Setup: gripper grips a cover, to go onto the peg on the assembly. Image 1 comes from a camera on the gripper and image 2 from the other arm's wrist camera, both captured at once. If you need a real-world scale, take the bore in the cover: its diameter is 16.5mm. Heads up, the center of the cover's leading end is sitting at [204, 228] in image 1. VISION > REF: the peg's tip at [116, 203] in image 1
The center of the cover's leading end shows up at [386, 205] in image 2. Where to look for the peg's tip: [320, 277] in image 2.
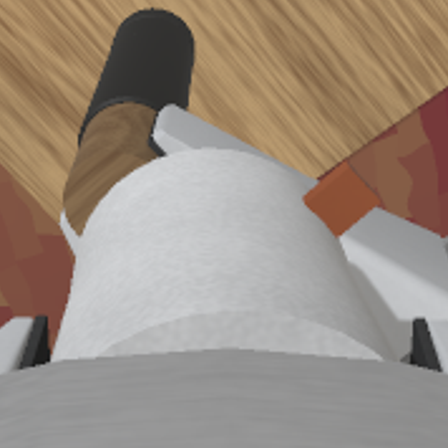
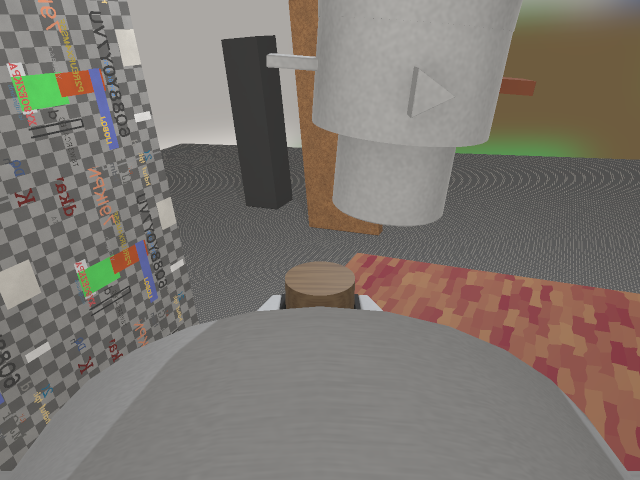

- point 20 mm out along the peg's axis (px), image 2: [320, 192]
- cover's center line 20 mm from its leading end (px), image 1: [211, 293]
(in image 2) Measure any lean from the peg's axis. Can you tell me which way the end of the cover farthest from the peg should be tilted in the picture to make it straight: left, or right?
Left
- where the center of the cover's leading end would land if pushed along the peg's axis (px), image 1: [207, 174]
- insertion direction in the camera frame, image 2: [0.00, 0.91, 0.41]
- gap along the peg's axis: 19.2 mm
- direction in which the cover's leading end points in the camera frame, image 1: [-0.06, -0.34, 0.94]
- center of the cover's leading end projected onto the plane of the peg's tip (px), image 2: [381, 290]
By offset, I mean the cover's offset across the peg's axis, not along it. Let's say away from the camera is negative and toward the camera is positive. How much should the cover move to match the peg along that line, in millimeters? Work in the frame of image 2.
-4.6 mm
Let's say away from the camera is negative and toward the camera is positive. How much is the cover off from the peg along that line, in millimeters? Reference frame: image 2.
+4.6 mm
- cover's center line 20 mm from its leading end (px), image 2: [401, 100]
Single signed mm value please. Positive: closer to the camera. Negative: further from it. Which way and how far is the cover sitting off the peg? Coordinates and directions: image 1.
6.8
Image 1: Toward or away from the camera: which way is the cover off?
Toward the camera
